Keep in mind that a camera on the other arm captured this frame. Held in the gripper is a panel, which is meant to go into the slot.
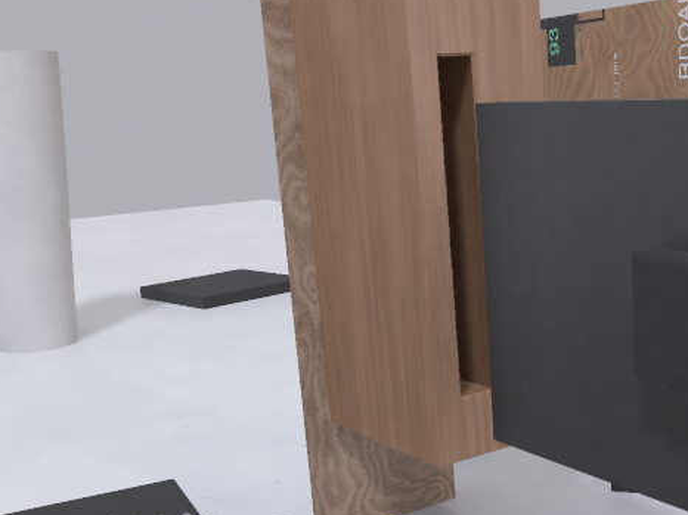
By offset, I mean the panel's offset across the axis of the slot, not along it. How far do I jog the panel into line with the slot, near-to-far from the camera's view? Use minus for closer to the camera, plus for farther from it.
-2.6 mm
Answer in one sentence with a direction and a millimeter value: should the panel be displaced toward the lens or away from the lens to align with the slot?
It should be displaced 2.6 mm toward the lens.
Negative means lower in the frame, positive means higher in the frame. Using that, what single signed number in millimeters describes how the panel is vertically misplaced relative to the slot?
-7.2 mm
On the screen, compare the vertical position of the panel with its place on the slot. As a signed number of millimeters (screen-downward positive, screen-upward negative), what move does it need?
-7.2 mm
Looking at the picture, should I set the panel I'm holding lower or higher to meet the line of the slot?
higher
